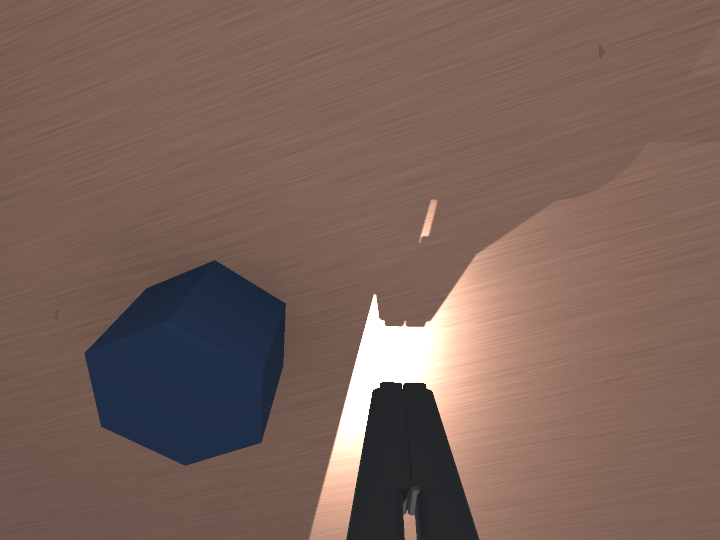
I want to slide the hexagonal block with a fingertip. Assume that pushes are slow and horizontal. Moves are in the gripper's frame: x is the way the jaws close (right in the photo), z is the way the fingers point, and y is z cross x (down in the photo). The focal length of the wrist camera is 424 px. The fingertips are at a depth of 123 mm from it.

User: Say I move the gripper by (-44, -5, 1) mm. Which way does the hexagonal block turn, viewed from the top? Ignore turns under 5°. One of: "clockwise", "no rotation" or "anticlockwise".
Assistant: no rotation

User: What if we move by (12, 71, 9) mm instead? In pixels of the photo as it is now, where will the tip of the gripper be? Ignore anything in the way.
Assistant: (420, 489)

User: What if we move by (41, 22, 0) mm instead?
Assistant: (527, 442)

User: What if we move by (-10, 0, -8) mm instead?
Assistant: (367, 420)

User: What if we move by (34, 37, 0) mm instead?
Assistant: (495, 467)
